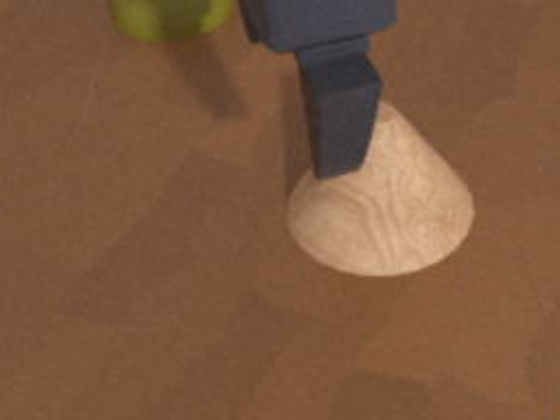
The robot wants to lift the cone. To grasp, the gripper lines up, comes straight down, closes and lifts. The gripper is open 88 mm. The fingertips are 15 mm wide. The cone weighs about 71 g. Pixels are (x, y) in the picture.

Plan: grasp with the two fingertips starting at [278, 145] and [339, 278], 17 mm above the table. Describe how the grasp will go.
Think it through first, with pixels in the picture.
Way in: clear.
The fingers overlap it by 6 mm from their tips.
They only catch its edge, so the first finger pushes it aside.
Answer: A finger catches its edge, and pushes it aside.
